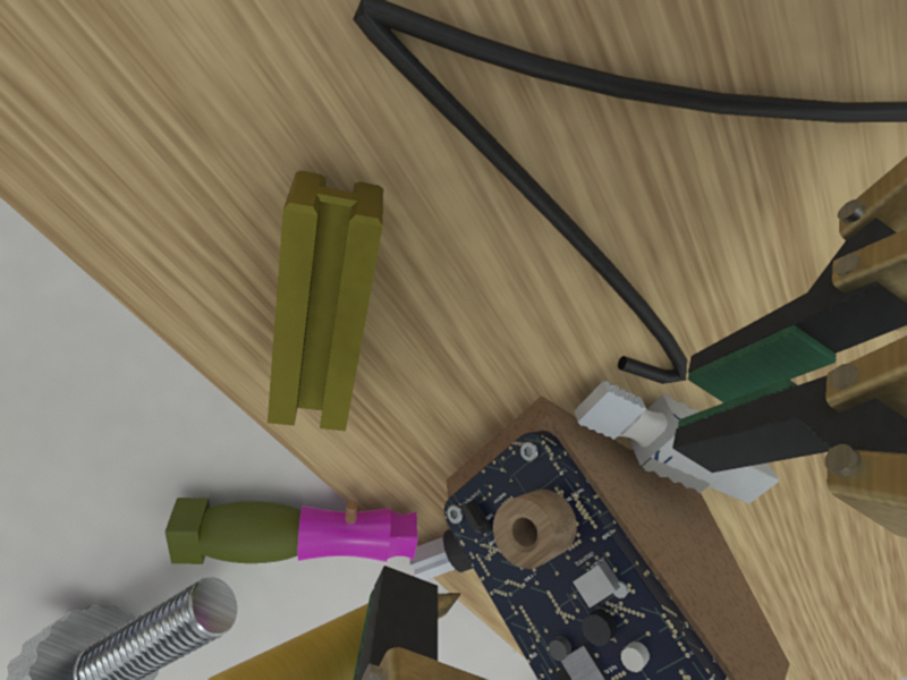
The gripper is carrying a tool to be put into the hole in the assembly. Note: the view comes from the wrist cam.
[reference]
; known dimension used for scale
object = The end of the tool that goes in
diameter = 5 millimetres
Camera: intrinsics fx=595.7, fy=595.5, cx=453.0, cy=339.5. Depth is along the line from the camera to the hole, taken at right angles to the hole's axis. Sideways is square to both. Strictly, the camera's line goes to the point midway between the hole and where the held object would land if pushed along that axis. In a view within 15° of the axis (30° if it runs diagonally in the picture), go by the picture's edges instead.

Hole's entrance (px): [522, 533]
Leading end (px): [459, 594]
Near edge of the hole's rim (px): [533, 527]
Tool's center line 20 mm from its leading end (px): [401, 625]
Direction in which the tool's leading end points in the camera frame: [0.60, 0.02, 0.80]
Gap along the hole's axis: 25.1 mm
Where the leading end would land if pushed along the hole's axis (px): [513, 565]
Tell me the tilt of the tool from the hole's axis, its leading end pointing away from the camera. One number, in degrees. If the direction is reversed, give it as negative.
-2.2
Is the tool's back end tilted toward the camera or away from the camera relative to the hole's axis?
Away
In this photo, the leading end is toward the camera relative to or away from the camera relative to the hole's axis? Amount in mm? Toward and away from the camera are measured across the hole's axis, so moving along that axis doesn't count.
Away, 7.1 mm
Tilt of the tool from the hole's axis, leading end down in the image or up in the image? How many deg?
Up, 0.4 degrees
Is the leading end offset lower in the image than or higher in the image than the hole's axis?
Lower
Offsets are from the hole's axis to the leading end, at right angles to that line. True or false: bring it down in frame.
False
